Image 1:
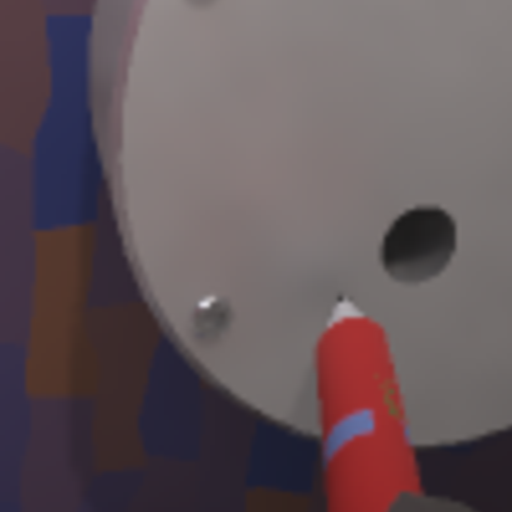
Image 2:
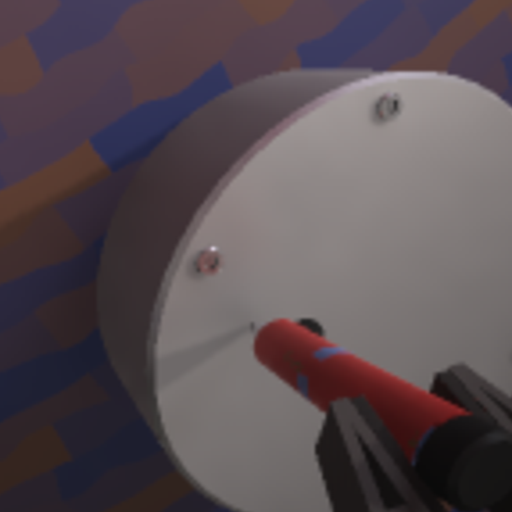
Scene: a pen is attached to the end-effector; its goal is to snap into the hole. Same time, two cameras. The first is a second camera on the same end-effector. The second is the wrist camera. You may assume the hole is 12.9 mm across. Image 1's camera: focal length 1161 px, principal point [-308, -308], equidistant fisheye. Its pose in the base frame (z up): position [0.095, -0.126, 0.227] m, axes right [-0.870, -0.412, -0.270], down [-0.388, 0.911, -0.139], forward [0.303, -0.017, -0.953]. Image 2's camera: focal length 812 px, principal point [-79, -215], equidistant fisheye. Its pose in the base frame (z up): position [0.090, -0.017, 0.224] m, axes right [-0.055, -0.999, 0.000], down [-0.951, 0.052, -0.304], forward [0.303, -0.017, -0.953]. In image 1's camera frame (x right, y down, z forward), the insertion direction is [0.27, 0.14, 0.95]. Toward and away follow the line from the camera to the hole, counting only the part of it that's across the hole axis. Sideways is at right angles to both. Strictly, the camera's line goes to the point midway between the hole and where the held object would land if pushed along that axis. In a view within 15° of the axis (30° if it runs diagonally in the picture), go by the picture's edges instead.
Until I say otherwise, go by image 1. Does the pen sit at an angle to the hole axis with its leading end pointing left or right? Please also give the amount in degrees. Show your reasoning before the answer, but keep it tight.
Leading end at [341, 297]
50 mm back along its center line: [368, 460]
If it were straight, that would be at [443, 442]
The difference has a component of 71.2 px left
At about 7.99 px/mm, that's 71.2 / 7.99 = 8.9 mm
Its tail end leans asin(8.9 / 50) = 10° that way, so its leading end points right
Answer: Right, 10°

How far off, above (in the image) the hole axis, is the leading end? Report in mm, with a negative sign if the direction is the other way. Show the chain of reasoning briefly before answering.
Leading end at [341, 297], hole at [419, 245]
Gap along the axis ≈ 0.2 mm
Pushed straight in, it lands at [341, 297]
Its miss has a component of 44.4 px down in the image
Scale that way ≈ 6.02 px/mm
Offset = 44.4 / 6.02 = 7.4 mm
Answer: -7.4

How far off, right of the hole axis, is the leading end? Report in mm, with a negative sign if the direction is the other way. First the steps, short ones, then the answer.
Leading end at [341, 297], hole at [419, 245]
Gap along the axis ≈ 0.2 mm
Pushed straight in, it lands at [341, 297]
Its miss has a component of 73.5 px left
Scale that way ≈ 5.99 px/mm
Offset = 73.5 / 5.99 = 12.3 mm
Answer: -12.3

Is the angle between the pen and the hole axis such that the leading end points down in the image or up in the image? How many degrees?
Up, 2°
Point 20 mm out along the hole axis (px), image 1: [463, 288]
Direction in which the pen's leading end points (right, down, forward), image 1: [0.44, 0.10, 0.89]
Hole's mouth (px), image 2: [299, 344]
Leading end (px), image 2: [252, 325]
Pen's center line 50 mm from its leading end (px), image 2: [332, 379]
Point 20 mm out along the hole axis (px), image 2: [339, 373]
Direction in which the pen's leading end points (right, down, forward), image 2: [0.11, 0.43, 0.89]
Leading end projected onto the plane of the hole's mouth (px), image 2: [252, 325]
